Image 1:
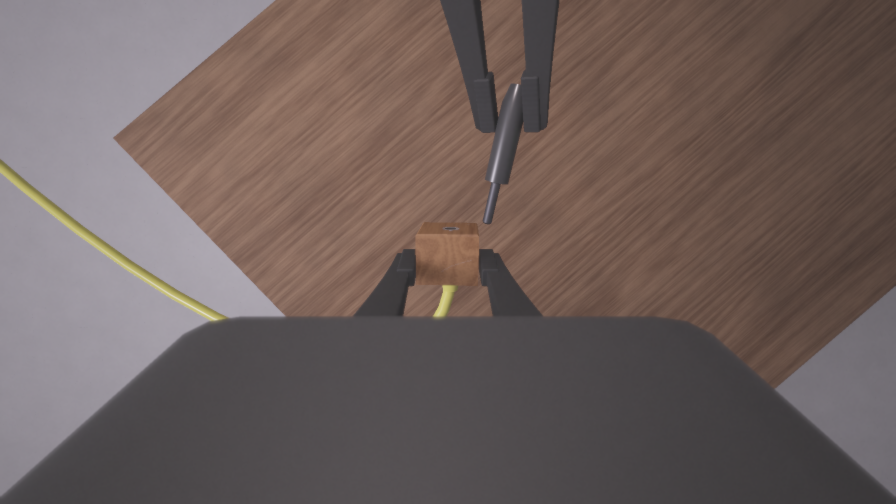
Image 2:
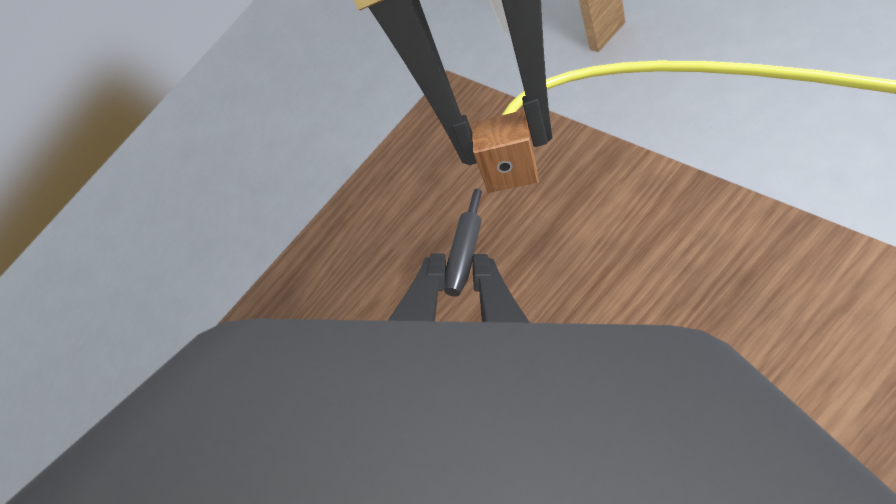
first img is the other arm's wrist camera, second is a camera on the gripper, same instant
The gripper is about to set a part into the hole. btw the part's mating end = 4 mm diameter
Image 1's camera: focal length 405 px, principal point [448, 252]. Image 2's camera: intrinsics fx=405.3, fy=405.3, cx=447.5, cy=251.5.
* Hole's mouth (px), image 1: [450, 228]
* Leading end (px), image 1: [486, 223]
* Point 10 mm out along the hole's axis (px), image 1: [450, 203]
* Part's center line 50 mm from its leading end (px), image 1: [515, 100]
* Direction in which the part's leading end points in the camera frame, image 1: [-0.19, 0.93, 0.30]
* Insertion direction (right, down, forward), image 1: [-0.01, 0.97, 0.25]
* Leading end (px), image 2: [477, 190]
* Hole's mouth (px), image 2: [504, 166]
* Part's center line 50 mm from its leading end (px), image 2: [455, 280]
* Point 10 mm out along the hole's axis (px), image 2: [506, 183]
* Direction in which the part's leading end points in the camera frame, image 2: [0.22, -0.80, 0.56]
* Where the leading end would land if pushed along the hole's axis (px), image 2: [477, 189]
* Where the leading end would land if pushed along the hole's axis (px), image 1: [486, 224]
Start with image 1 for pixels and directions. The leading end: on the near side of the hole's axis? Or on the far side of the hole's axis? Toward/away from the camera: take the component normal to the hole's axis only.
Far side
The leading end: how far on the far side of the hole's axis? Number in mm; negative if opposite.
10.4
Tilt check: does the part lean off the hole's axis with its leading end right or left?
Left
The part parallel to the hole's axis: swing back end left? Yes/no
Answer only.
Yes
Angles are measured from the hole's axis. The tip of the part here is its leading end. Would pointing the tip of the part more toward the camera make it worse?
No
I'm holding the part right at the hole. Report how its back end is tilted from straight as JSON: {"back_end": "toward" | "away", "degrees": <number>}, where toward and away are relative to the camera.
{"back_end": "toward", "degrees": 3}
